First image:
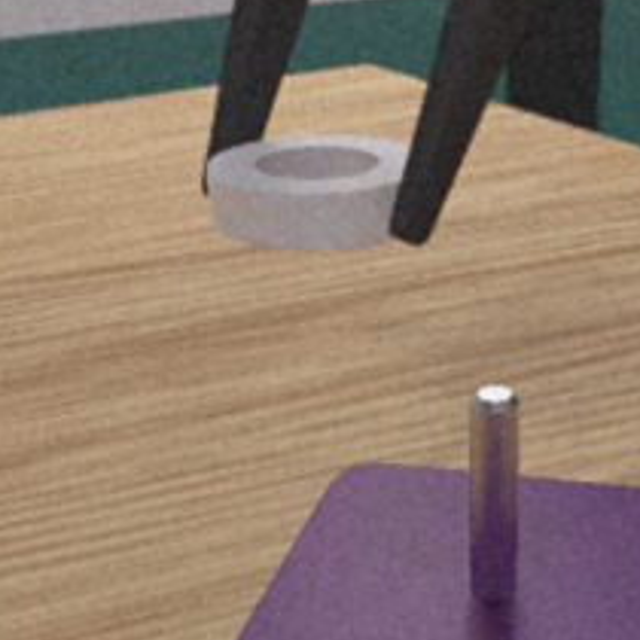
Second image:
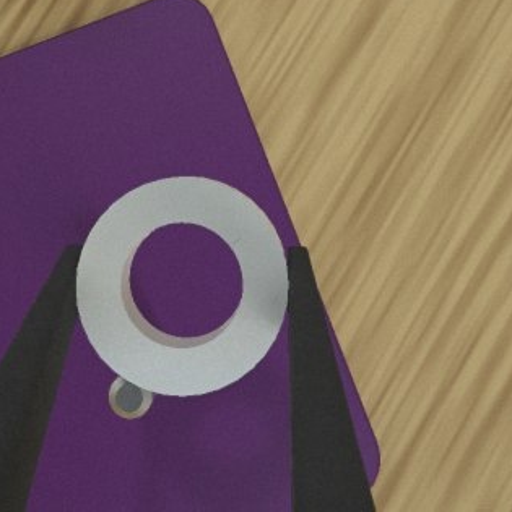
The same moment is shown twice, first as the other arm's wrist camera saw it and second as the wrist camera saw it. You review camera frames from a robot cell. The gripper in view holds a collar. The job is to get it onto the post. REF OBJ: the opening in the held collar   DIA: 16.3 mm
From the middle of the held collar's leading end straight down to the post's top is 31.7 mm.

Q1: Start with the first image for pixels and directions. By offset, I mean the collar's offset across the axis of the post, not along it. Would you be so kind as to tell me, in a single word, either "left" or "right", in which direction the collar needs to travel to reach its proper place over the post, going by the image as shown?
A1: right
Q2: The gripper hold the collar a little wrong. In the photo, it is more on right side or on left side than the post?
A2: Left side
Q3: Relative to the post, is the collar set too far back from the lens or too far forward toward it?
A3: Too far forward toward the lens, 12.3 mm.
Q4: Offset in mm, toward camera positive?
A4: 12.3 mm
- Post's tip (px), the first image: (495, 393)
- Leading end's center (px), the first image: (319, 216)
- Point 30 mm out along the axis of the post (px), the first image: (496, 198)
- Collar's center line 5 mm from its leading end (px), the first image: (318, 179)
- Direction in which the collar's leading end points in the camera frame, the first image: [0.01, 0.91, 0.42]
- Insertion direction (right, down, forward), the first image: [0.01, 0.91, 0.42]
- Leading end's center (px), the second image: (187, 277)
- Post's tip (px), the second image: (129, 398)
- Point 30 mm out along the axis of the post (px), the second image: (95, 452)
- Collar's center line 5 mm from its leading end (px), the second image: (183, 282)
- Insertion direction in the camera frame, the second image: [0.03, 0.15, 0.99]
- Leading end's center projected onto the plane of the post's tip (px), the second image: (203, 255)
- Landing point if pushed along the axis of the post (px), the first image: (330, 433)
